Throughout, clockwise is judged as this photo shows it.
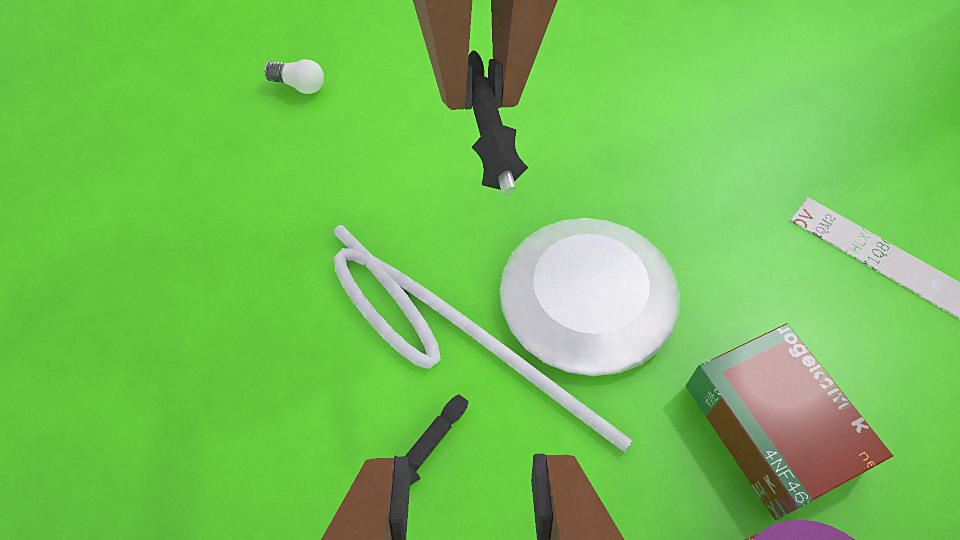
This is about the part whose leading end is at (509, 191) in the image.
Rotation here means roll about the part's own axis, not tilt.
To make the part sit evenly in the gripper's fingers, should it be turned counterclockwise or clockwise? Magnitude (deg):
25° counterclockwise
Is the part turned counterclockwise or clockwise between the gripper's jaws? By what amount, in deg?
25° clockwise
